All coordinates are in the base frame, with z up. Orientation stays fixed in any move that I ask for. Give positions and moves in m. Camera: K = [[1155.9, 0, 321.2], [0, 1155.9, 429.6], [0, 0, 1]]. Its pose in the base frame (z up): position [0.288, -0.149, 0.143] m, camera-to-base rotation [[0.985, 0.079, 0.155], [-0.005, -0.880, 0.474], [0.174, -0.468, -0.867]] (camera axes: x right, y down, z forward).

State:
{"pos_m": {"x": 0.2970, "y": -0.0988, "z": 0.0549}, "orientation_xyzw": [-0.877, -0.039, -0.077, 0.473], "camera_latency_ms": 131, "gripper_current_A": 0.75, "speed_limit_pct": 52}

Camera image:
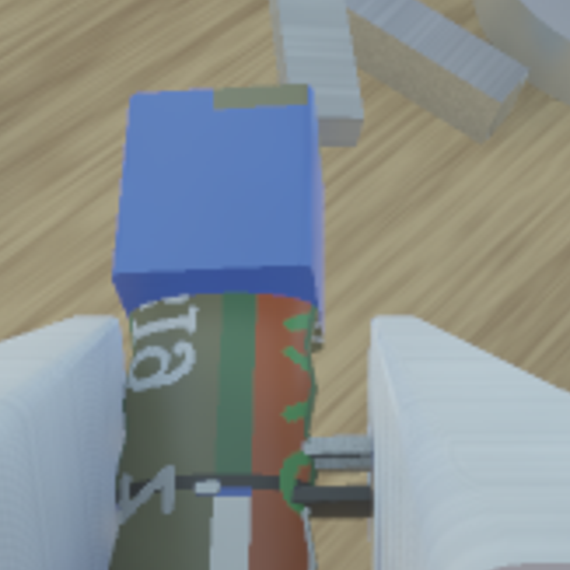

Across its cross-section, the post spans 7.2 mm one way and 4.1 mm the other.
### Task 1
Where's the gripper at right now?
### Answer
{"x": 0.2970, "y": -0.0988, "z": 0.0549}
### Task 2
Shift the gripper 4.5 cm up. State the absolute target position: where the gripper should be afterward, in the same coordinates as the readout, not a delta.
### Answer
{"x": 0.2970, "y": -0.0988, "z": 0.0999}
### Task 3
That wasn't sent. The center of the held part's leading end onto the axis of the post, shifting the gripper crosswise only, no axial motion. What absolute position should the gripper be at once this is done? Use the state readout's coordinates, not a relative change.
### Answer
{"x": 0.3064, "y": -0.0978, "z": 0.0552}
